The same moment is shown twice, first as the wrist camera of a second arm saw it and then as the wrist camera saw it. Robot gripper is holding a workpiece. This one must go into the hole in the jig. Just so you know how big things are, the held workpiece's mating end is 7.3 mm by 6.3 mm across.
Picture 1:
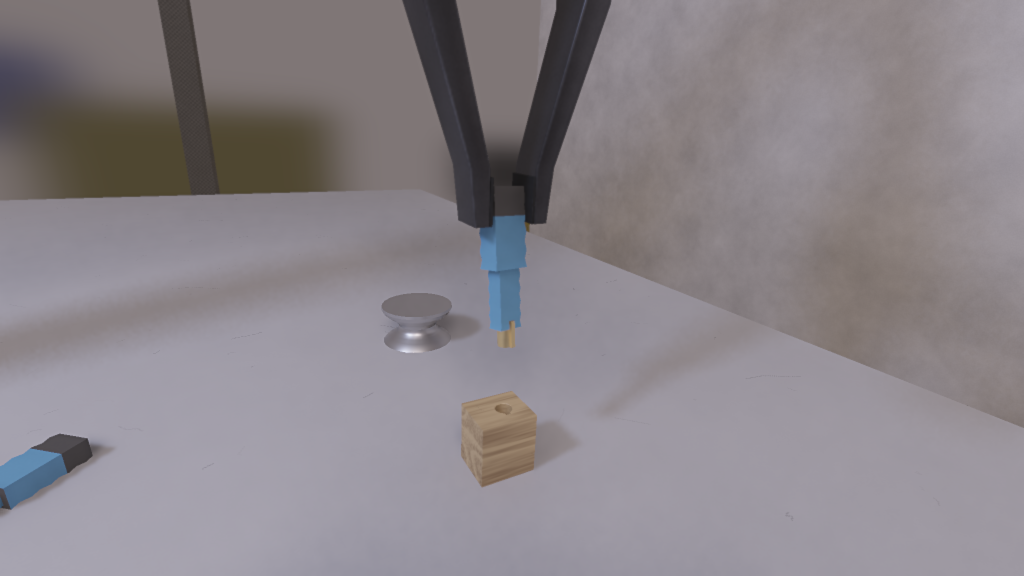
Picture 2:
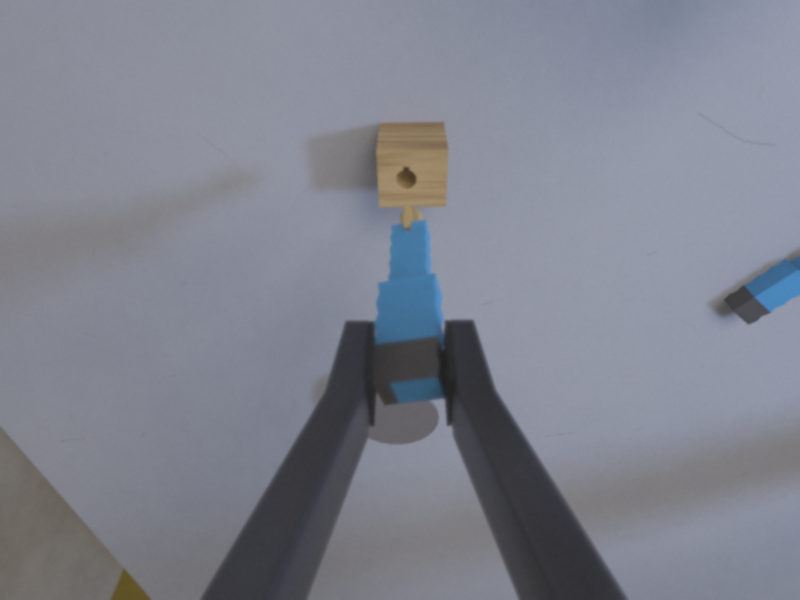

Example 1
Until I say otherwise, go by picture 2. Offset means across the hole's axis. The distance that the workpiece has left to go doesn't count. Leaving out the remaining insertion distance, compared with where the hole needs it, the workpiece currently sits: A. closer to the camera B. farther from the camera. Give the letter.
A
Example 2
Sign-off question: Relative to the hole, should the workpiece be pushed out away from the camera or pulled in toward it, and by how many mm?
Out away from the camera, 3 mm
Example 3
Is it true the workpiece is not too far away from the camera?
Yes
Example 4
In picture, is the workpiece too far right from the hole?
Yes
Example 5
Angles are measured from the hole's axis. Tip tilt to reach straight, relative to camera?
9° away from the camera.
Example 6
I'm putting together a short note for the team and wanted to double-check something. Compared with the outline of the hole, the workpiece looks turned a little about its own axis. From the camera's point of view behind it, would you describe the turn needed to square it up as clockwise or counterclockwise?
Clockwise
